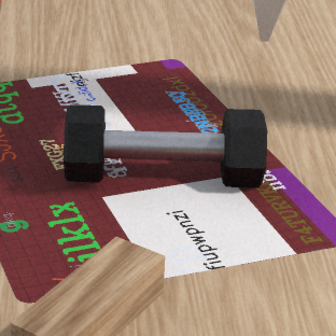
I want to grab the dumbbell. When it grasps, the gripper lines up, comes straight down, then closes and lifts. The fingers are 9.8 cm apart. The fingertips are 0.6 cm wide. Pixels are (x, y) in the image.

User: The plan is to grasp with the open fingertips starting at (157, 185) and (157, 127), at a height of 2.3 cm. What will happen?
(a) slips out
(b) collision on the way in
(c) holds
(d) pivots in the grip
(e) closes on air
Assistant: c
